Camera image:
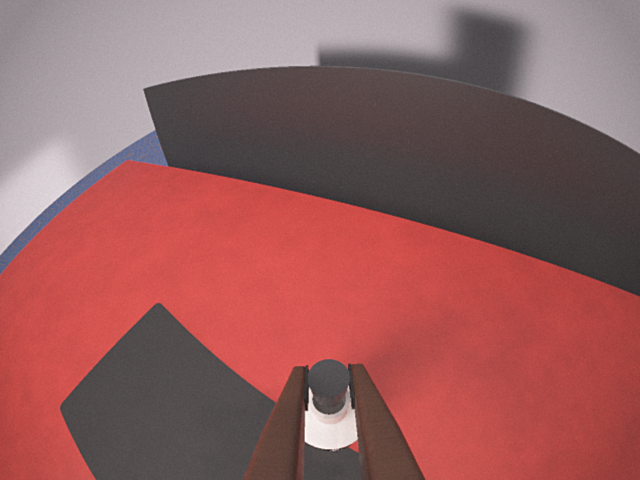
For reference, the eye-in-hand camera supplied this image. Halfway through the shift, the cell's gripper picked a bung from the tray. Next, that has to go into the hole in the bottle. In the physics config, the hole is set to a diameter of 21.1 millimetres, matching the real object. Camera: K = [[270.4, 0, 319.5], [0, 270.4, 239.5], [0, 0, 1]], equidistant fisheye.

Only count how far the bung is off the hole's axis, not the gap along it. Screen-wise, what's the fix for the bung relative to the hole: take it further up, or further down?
Take it further down on the screen.
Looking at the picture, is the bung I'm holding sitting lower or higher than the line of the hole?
higher
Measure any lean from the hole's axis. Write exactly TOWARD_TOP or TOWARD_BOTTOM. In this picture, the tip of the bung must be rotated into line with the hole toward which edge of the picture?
TOWARD_TOP
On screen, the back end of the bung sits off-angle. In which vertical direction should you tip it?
Down
